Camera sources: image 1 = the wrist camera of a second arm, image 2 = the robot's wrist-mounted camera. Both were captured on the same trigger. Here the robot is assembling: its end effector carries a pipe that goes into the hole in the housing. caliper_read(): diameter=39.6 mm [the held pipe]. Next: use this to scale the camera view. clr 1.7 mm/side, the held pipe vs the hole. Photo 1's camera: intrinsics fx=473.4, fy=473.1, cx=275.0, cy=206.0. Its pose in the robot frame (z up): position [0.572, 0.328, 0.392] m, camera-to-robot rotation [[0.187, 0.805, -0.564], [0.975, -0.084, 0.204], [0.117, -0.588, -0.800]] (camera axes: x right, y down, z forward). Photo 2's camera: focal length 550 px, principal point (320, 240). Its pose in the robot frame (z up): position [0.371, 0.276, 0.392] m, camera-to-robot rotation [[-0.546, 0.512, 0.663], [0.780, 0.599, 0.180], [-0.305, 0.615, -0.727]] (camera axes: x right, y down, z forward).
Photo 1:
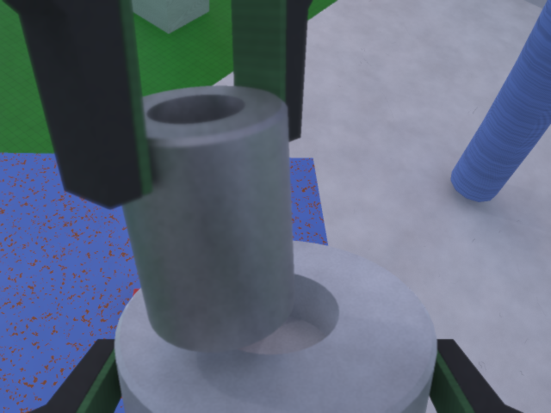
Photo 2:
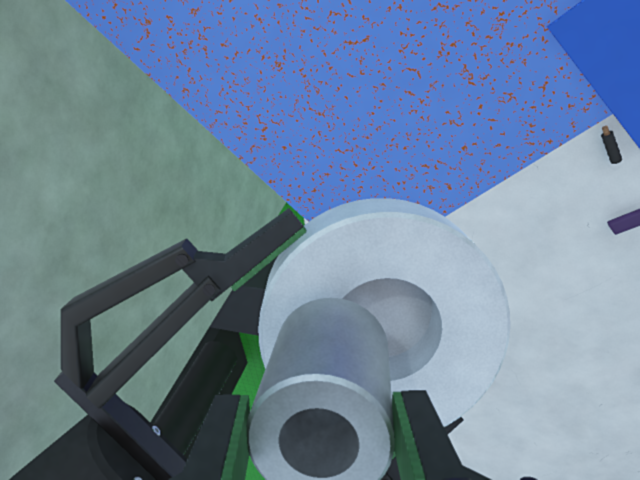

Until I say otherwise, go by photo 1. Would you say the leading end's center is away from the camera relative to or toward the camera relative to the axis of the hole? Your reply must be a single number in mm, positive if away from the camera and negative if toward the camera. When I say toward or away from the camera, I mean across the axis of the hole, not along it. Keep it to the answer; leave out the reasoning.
-15

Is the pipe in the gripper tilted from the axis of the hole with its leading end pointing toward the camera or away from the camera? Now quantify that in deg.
away, 4°

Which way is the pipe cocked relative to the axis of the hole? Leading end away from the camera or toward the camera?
away

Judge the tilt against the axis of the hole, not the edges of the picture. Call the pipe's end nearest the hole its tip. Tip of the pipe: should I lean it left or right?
Left.
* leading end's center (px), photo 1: (222, 297)
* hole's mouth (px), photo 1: (270, 307)
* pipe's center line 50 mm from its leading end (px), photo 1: (198, 119)
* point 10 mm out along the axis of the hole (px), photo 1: (271, 280)
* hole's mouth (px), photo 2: (385, 331)
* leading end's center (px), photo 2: (332, 349)
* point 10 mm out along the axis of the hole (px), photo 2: (389, 343)
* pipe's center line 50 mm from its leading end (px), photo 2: (319, 437)
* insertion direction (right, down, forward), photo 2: [-0.01, -0.27, 0.96]
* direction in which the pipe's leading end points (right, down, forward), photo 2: [0.09, -0.28, 0.96]
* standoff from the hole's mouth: 15 mm
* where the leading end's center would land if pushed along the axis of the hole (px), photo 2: (330, 331)
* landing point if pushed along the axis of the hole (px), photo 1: (224, 341)
